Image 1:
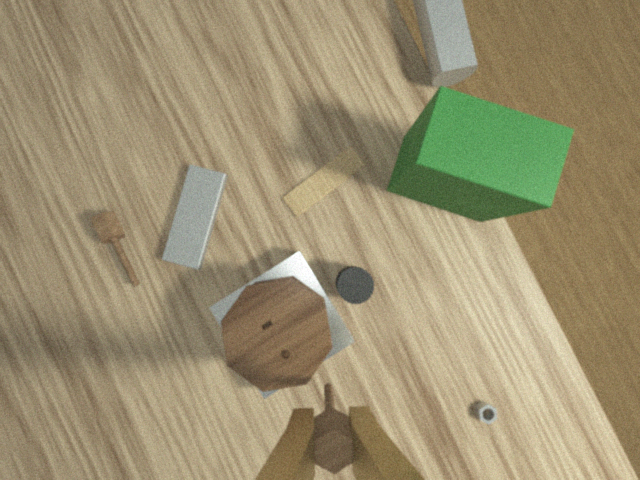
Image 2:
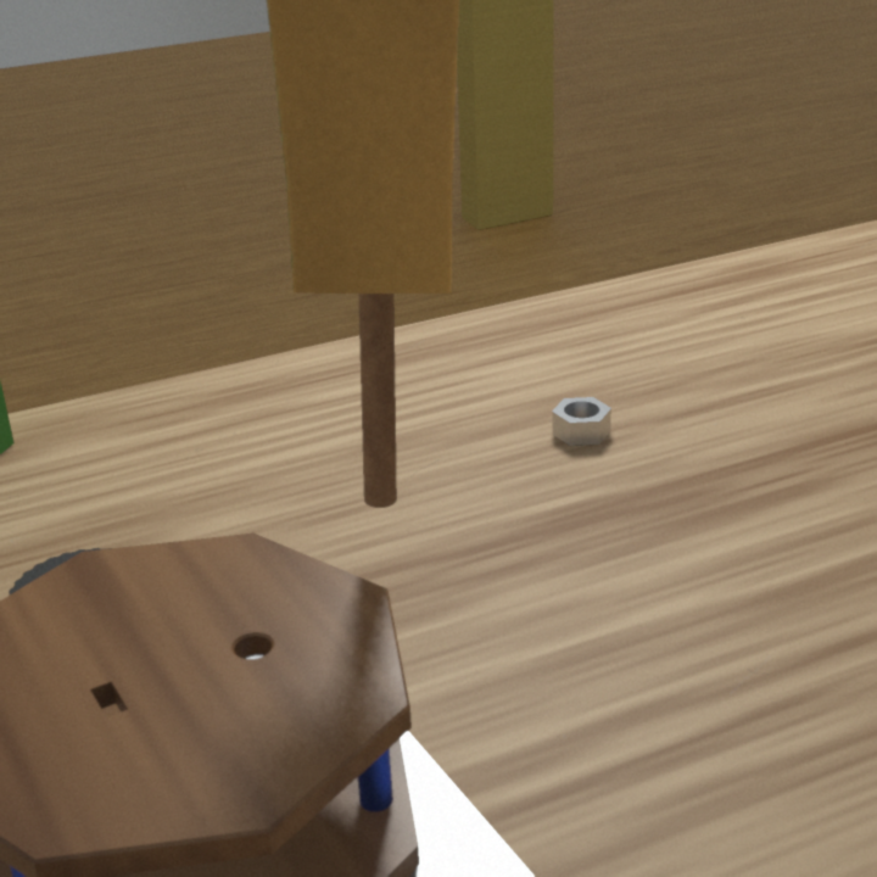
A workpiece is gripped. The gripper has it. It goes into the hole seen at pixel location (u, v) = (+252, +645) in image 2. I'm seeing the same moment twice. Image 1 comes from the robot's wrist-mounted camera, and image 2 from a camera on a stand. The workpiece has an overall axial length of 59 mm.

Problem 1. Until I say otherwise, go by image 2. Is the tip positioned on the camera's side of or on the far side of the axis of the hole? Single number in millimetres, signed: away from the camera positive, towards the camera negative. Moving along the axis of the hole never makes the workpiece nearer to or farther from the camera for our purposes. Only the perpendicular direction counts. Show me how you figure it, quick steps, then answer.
Image 2: tip at [380, 499], hole at [252, 645]
Image 1: tip at [328, 387], hole at [284, 354]
Let g be the gap along the axis, d the offset away from image 2's camera, and s the offset to the right in image 2
s ≈ 20.9 mm
In image 2 it looks 19.4 mm out along the axis: 0.8 g + 0.6 d - 0.04 s = 19.4
In image 1 it looks 30.8 mm across the axis (right is positive): 0.88 d + 0.47 s = 30.8
Solving: g = 7.4 mm, d = 23.8 mm
So: 23.8

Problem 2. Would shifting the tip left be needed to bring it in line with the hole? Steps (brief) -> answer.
Tip at [380, 499], hole at [252, 645]
Gap along the axis ≈ 7.5 mm
Pushed straight in, it lands at [383, 539]
Its miss has a component of 139.8 px right
Scale that way ≈ 6.67 px/mm
Offset = 139.8 / 6.67 = 21.0 mm
So: Yes

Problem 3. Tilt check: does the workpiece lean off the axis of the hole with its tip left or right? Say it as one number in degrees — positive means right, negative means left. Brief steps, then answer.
Tip at [380, 499]
30 mm back along its center line: [376, 323]
If it were straight, that would be at [368, 324]
The difference has a component of 8.9 px right
At about 6.87 px/mm, that's 8.9 / 6.87 = 1.3 mm
Its tail end leans asin(1.3 / 30) = 2° that way, so its tip points left
So: -2

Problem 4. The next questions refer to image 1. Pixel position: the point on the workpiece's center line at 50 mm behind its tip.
[332, 439]

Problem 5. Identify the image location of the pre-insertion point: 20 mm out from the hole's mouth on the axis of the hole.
[280, 365]

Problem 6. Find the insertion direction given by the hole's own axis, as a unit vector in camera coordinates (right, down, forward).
[0.00, 0.05, 1.00]

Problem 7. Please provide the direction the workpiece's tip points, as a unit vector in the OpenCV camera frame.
[-0.01, 0.01, 1.00]

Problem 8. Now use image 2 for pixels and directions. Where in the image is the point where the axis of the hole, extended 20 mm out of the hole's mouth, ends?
[237, 527]

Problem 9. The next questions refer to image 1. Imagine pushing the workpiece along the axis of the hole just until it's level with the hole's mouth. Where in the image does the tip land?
[327, 382]

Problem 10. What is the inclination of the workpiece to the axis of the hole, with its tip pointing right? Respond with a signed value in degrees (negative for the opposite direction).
-1
